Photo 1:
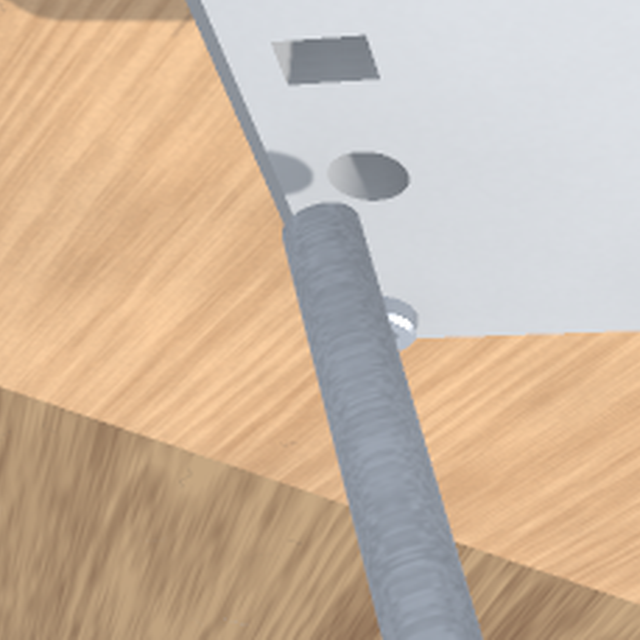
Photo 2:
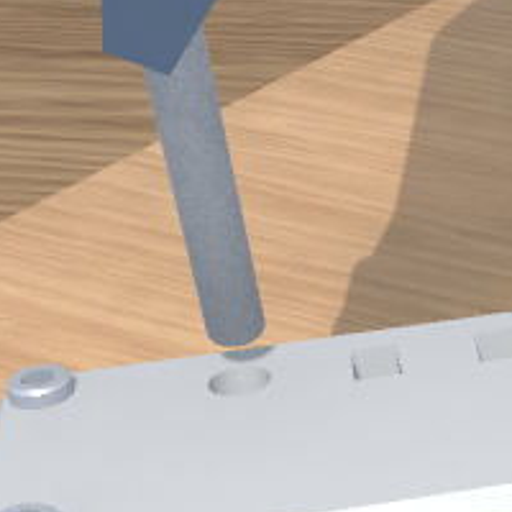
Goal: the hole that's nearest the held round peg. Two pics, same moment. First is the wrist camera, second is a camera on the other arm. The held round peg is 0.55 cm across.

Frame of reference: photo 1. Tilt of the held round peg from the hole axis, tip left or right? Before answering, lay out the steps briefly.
Tip at x=320, y=227
20 mm back along its center line: x=391, y=487
If it were straight, that would be at x=284, y=502
The difference has a component of 104.3 px right
At about 16.43 px/mm, that's 104.3 / 16.43 = 6.3 mm
Its back end leans asin(6.3 / 20) = 18° that way, so its tip points left
=> Left

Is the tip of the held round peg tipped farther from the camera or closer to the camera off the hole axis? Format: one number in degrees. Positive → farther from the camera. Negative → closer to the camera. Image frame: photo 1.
4

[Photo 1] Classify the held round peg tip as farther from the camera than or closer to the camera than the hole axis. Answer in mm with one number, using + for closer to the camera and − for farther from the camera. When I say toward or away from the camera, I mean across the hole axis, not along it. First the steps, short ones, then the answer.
Photo 1: tip at x=320, y=227, hole at x=368, y=176
Photo 2: tip at x=235, y=326, hole at x=239, y=380
Let g be the gap along the axis, d the offset away from photo 1's camera, and s the offset to the right in photo 1
s ≈ -2.8 mm
In photo 1 it looks 3.8 mm out along the axis: 0.81 g + 0.58 d + 0.01 s = 3.8
In photo 2 it looks 0.5 mm across the axis (right is positive): -0.94 d - 0.34 s = 0.5
Solving: g = 4.4 mm, d = 0.5 mm
=> -0.5
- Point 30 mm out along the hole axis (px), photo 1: x=321, y=595
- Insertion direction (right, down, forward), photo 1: [0.09, -0.73, 0.68]
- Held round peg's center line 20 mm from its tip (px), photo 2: x=200, y=170
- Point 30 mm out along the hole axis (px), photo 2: x=190, y=85
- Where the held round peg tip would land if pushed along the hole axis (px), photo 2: x=242, y=366
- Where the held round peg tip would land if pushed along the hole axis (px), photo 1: x=327, y=175

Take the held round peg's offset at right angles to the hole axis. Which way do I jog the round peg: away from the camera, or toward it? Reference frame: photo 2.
toward

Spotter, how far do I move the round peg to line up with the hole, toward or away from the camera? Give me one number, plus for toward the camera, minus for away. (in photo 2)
+2.9 mm
